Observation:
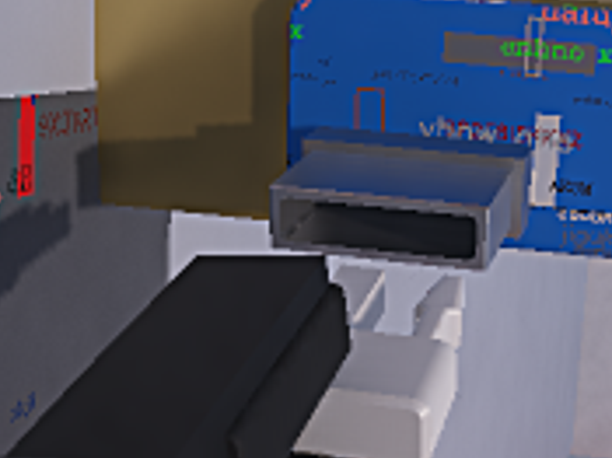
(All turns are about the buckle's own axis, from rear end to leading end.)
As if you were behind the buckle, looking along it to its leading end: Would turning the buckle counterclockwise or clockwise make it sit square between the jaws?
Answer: counterclockwise
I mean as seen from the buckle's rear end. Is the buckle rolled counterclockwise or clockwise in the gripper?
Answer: clockwise
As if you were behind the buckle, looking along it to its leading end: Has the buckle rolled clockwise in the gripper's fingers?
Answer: yes
